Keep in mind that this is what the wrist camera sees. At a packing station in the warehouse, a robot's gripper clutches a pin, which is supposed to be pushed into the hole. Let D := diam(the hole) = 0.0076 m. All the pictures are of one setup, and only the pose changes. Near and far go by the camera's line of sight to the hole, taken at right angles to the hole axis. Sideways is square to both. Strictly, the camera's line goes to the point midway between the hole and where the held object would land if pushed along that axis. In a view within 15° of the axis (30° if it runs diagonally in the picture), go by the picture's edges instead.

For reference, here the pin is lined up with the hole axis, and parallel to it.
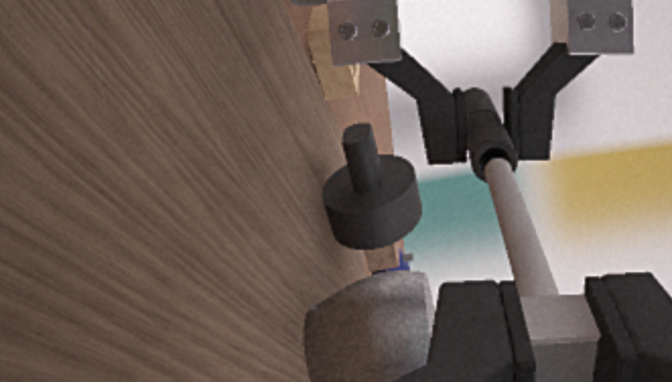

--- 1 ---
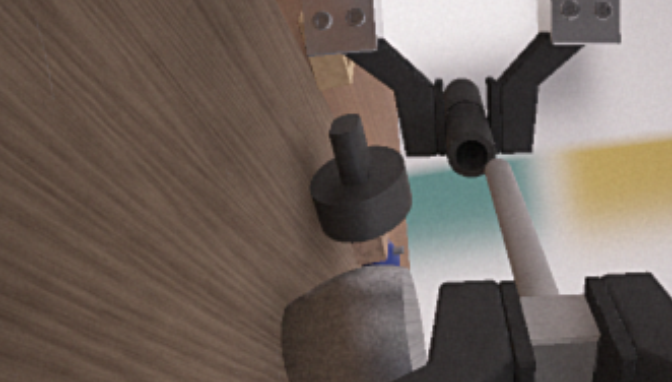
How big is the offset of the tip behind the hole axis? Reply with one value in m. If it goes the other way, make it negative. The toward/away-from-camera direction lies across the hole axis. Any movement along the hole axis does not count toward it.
0.0043
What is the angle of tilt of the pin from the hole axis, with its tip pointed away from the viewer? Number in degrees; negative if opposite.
1
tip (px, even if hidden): x=497, y=169
